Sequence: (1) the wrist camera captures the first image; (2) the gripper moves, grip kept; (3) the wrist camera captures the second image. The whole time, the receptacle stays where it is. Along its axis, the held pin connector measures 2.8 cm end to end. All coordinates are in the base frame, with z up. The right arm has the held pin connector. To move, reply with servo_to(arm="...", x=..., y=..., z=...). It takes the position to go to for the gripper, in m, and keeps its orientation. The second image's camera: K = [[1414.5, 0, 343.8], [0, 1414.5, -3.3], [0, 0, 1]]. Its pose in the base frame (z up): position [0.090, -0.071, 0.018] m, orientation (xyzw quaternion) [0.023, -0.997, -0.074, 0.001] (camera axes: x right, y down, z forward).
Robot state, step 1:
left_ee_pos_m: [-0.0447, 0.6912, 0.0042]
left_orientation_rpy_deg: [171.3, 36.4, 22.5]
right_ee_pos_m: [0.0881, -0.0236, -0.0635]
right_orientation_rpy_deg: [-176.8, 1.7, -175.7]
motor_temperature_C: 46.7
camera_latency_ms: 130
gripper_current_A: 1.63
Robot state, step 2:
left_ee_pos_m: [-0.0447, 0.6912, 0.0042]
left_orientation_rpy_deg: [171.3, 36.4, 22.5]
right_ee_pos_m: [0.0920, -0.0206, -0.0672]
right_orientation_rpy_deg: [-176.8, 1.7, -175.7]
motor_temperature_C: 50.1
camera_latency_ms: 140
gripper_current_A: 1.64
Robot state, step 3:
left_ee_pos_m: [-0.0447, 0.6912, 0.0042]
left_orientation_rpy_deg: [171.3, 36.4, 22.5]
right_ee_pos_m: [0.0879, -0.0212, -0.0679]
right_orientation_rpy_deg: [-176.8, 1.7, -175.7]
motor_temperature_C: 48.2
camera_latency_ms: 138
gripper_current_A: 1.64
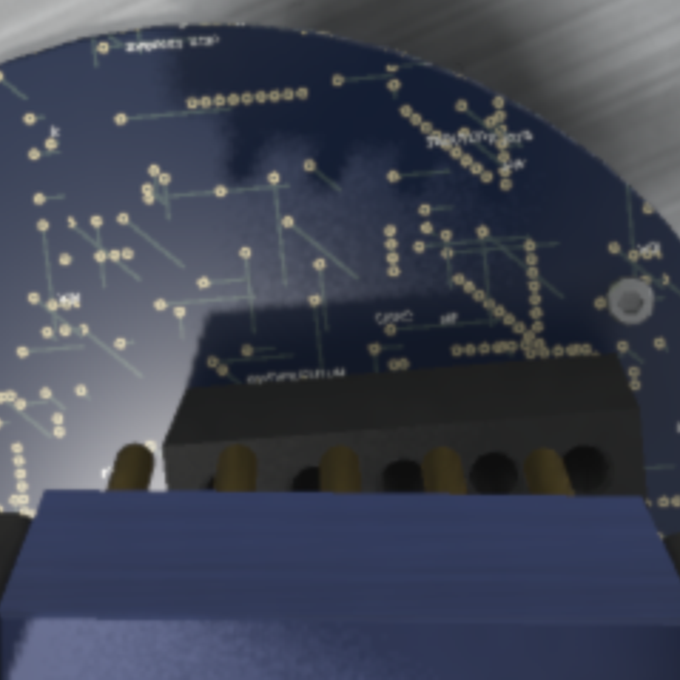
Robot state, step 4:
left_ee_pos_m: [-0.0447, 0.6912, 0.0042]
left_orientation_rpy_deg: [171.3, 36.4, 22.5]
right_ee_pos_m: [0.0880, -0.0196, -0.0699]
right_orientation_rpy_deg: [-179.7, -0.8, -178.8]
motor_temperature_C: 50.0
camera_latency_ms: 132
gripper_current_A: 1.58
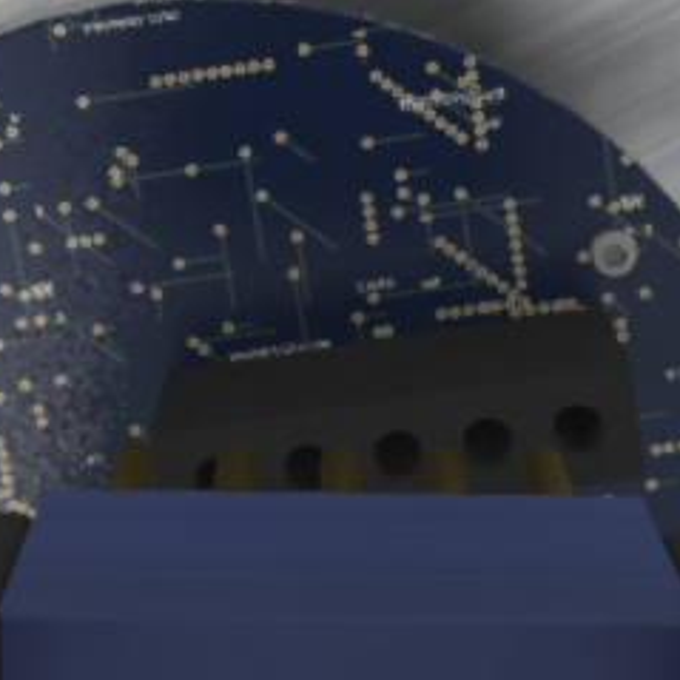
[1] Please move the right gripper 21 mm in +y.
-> servo_to(arm="right", x=0.0880, y=0.0014, z=-0.0699)
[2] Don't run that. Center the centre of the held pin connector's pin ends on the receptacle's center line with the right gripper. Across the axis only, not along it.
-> servo_to(arm="right", x=0.0828, y=-0.0143, z=-0.0699)
